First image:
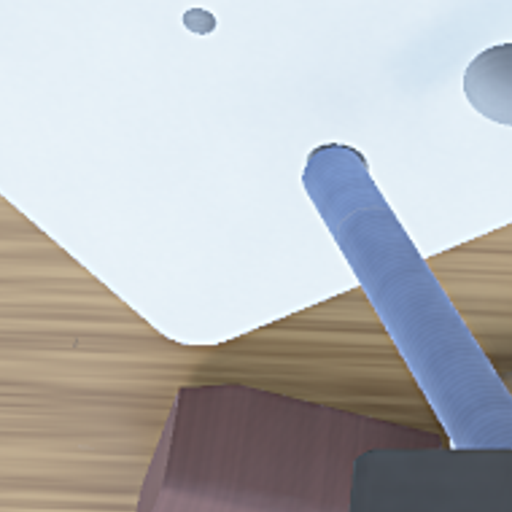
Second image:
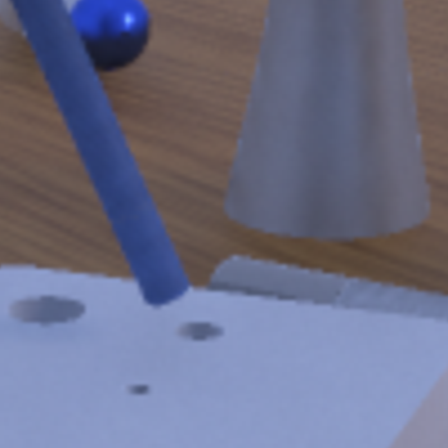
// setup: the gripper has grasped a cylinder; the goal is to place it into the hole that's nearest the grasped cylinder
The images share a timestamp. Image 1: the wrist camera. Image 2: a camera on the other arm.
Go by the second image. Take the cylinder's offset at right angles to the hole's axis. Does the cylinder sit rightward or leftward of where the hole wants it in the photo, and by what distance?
Leftward, 3 mm

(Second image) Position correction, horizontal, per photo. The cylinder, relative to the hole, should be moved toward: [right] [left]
Right

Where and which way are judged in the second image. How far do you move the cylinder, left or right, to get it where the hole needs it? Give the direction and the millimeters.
3 mm right

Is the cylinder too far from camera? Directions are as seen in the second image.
No

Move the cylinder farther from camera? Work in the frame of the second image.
Yes

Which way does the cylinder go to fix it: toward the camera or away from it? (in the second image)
Away from the camera, 2 mm.

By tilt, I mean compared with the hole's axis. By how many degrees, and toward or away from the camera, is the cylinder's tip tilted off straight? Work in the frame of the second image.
11.0 degrees, toward the camera.

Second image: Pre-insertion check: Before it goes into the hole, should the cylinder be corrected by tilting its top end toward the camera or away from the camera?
Its top end should be tilted 11.0° toward the camera.

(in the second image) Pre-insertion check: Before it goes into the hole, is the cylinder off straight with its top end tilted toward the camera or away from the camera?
Its top end is tilted 11.0° away from the camera.

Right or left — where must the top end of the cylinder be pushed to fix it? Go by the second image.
It must be pushed to the right.

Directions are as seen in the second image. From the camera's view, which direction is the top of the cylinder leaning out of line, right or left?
Left
